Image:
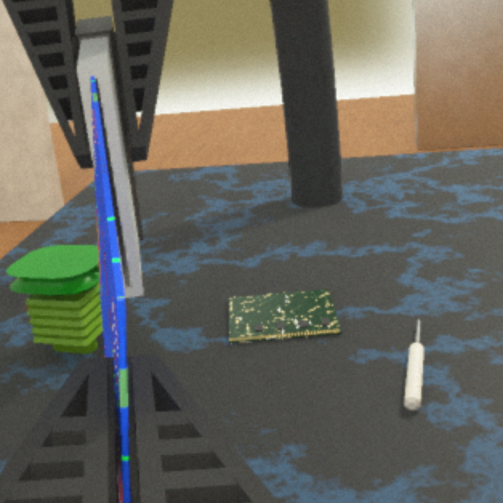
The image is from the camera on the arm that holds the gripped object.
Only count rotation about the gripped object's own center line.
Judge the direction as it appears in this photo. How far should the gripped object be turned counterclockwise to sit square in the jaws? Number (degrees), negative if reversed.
0

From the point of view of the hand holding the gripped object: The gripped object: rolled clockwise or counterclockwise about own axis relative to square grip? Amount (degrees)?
0 degrees
